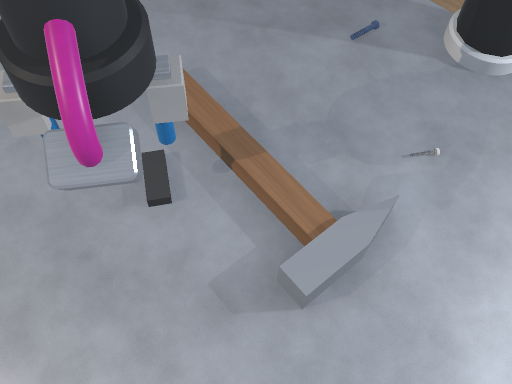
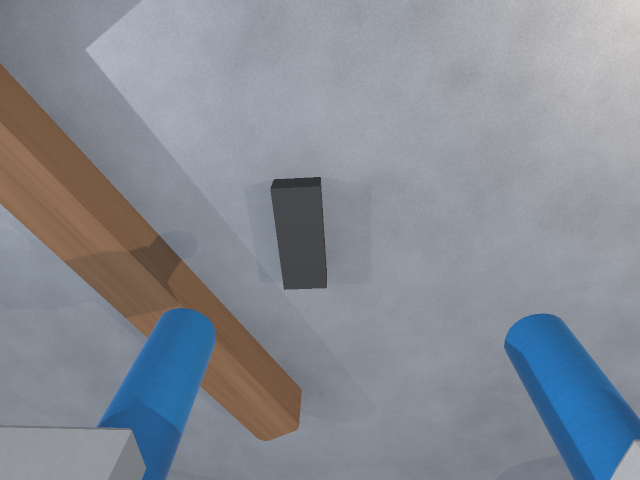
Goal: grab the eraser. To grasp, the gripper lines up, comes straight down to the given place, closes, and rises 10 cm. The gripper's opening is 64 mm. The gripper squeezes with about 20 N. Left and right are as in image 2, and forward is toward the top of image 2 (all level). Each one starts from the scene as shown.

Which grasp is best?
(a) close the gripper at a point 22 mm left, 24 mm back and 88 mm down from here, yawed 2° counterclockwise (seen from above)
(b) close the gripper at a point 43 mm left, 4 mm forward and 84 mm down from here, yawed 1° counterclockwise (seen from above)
(a)

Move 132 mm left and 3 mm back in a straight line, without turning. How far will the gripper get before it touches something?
All the way

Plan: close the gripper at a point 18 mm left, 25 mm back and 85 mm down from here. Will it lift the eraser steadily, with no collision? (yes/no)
yes

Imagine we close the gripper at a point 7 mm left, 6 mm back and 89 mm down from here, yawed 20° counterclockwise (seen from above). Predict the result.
It's held firmly, and lifts cleanly.

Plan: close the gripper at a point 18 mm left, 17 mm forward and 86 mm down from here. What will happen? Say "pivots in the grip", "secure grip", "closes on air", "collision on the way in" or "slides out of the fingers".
closes on air

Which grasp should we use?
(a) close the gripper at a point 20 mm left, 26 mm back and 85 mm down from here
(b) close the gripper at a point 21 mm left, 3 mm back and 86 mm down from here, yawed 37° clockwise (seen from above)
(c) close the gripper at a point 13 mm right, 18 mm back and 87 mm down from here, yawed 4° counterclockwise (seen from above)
(a)

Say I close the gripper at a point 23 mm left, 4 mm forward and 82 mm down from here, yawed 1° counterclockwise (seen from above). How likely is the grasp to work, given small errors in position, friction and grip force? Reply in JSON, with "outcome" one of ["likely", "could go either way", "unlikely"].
{"outcome": "unlikely"}

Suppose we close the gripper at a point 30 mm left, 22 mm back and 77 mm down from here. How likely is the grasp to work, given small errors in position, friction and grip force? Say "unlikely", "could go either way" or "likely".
unlikely

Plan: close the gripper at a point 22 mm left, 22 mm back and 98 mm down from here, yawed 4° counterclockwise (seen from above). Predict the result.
A finger hits the table on the way in.
